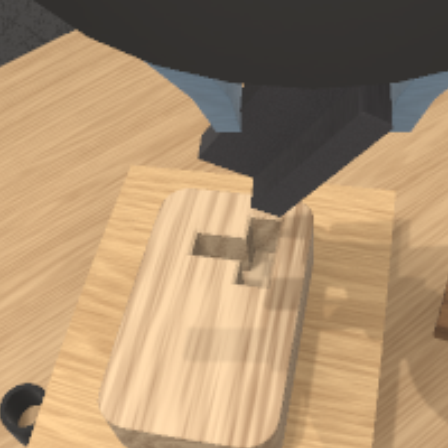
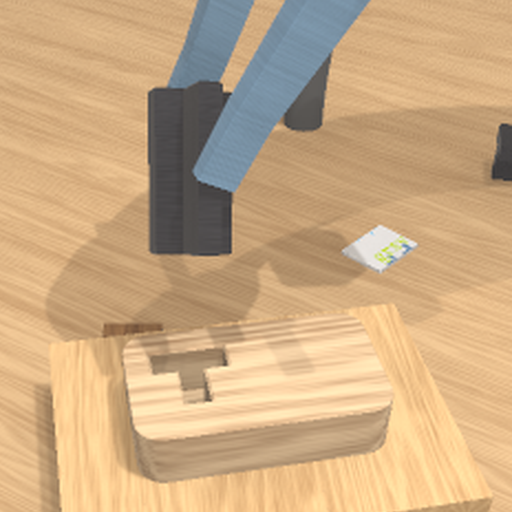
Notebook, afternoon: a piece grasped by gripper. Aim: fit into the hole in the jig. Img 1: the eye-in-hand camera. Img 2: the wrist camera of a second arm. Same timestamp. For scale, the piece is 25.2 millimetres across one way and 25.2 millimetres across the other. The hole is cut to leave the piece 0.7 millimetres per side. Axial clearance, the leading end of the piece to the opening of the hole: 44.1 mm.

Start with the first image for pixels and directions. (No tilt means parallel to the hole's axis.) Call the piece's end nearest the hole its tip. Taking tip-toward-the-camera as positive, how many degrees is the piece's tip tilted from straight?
-18 degrees
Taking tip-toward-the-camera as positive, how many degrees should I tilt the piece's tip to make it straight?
18 degrees
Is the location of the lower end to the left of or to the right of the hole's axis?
right
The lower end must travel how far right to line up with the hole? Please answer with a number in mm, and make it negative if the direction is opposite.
-5.5
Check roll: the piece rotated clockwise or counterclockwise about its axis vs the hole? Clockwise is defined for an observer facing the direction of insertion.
counterclockwise
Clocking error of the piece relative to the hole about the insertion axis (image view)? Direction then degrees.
CCW 8 deg
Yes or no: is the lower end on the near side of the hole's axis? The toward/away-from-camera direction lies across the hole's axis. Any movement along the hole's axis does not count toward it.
yes
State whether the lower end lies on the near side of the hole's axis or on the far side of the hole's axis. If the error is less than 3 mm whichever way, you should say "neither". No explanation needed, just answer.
near side
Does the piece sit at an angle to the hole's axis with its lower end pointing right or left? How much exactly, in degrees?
29° left
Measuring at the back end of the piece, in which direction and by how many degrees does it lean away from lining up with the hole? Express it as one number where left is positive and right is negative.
-29°
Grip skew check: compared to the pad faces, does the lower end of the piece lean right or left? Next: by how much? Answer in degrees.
32° left
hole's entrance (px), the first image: [233, 246]
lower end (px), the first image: [241, 163]
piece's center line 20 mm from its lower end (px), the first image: [277, 127]
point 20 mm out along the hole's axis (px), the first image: [227, 206]
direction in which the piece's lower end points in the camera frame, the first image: [-0.52, 0.40, 0.75]
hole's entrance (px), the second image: [192, 374]
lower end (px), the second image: [198, 255]
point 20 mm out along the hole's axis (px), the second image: [190, 329]
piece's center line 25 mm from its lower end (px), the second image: [197, 173]
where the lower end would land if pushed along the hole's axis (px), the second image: [200, 359]
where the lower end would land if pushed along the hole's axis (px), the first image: [252, 259]
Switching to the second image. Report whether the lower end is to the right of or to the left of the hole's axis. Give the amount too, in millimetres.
3.0 mm right
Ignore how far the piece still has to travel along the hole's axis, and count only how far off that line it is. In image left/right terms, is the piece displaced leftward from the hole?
No
